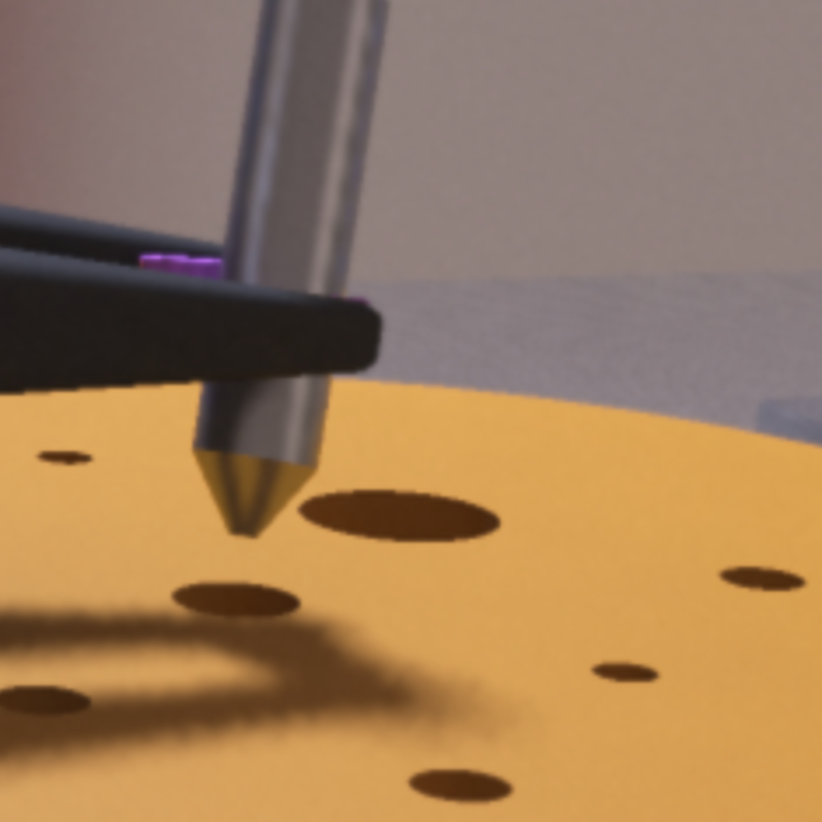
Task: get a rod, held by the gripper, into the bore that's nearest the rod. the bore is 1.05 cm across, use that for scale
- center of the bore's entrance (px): (236, 599)
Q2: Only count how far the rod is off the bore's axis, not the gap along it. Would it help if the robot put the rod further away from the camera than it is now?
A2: Yes
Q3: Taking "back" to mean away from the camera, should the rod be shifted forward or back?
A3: back
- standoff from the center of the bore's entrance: 6.6 mm
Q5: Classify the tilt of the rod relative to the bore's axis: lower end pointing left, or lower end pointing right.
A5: left
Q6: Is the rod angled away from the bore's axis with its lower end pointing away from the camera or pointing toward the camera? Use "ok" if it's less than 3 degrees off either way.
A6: toward
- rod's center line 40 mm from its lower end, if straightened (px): (274, 31)
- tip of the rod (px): (243, 536)
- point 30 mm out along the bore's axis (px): (259, 233)
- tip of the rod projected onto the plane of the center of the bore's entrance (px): (238, 616)
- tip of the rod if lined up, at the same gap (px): (241, 520)
